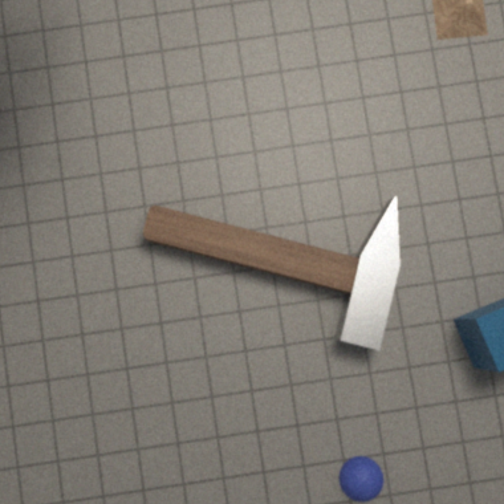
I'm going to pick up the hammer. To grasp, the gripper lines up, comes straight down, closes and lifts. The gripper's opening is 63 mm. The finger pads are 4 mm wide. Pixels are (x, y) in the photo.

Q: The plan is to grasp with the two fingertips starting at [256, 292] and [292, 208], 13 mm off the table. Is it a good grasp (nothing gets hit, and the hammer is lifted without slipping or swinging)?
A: No.
